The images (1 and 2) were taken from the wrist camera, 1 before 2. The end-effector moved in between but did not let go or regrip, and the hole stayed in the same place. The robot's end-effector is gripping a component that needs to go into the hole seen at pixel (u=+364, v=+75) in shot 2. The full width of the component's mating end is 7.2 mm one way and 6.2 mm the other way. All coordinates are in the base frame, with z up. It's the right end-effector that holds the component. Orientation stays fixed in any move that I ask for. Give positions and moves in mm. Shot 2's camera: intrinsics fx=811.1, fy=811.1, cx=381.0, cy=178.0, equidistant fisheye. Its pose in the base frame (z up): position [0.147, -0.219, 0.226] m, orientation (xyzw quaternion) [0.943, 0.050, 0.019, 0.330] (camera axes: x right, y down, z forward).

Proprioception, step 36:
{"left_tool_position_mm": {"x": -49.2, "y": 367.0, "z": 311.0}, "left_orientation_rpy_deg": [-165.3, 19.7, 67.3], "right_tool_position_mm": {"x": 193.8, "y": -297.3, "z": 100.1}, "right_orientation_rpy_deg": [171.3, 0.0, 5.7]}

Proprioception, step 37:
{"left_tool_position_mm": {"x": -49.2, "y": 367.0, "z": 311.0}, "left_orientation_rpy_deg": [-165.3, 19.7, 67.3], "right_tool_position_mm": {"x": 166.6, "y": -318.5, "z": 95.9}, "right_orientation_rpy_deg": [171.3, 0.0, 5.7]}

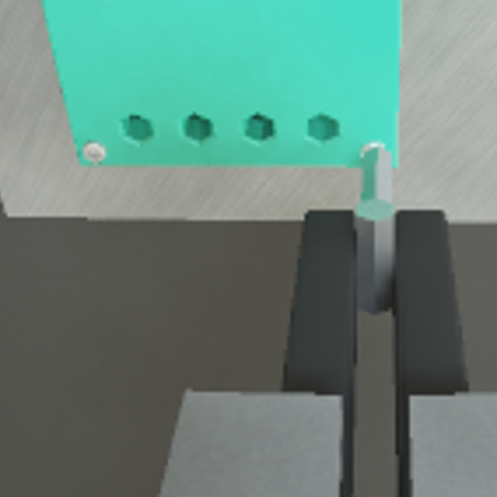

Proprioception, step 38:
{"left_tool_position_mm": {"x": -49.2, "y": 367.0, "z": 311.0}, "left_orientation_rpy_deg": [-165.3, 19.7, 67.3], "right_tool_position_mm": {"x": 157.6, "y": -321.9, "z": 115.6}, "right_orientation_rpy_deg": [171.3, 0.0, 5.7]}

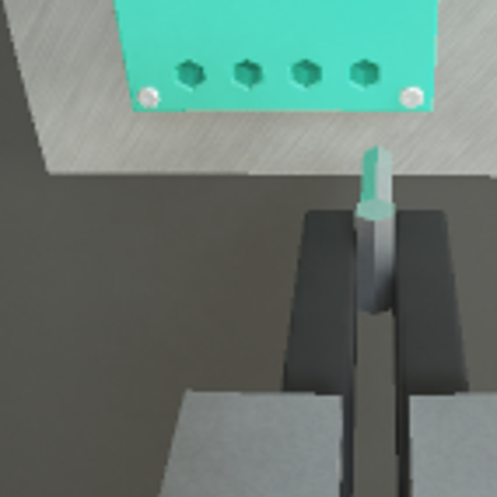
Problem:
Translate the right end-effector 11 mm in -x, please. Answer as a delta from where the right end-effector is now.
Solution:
{"x": -11.0, "y": 0.0, "z": 0.0}
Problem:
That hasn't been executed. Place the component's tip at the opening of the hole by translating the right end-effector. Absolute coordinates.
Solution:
{"x": 153.8, "y": -316.1, "z": 90.1}
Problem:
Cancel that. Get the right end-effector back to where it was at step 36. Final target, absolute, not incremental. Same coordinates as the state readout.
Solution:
{"x": 193.8, "y": -297.3, "z": 100.1}
